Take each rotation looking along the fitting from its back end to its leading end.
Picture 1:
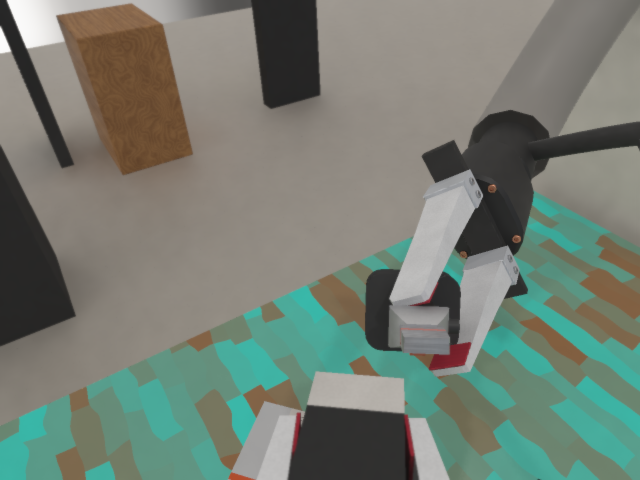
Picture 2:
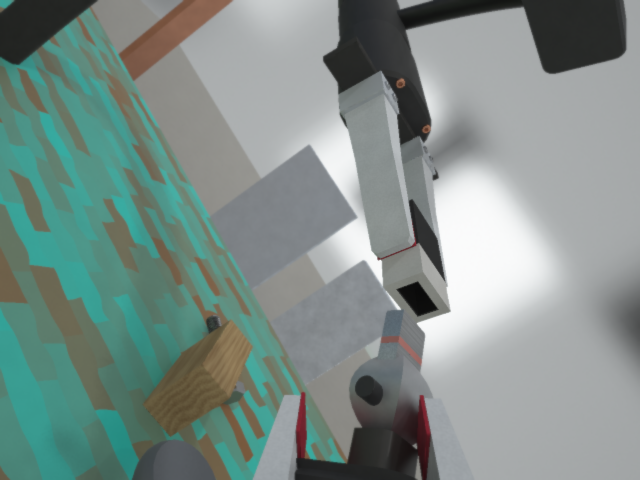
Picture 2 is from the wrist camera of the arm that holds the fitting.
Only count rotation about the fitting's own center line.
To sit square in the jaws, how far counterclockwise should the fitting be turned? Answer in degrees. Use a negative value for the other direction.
-30.9
